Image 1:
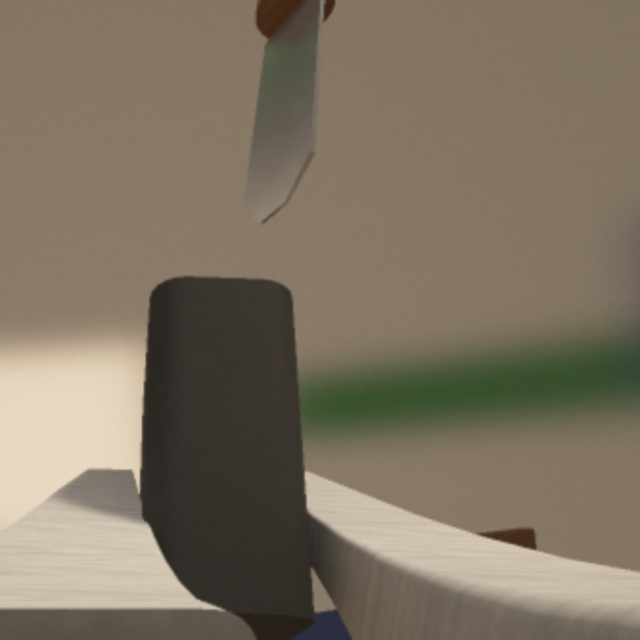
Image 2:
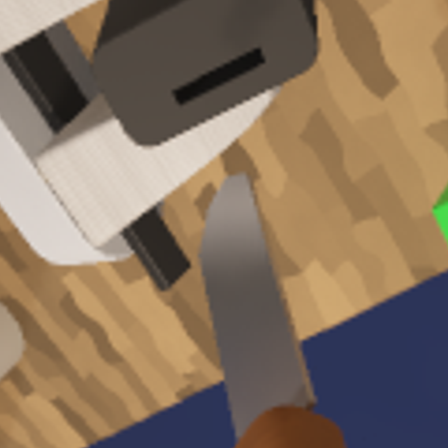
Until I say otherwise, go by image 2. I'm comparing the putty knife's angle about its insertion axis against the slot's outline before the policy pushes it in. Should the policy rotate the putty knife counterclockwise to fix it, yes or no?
No.

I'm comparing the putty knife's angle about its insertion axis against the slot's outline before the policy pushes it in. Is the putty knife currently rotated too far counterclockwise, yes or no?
Yes.

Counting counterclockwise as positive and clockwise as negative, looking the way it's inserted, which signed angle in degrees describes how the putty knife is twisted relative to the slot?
32.9°

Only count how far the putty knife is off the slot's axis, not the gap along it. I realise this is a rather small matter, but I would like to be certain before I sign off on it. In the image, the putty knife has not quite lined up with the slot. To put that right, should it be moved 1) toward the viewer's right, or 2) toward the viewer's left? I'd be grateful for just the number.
2

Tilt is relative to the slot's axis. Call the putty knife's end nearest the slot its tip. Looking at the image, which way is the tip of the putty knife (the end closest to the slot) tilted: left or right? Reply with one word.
left

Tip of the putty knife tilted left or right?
Left

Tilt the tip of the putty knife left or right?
Right

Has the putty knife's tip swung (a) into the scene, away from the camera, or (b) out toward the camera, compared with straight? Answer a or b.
b

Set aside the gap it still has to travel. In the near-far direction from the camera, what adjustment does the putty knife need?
Move it nearer the camera.

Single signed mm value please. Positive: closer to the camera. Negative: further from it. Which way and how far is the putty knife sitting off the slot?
-8

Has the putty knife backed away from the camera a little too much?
Yes
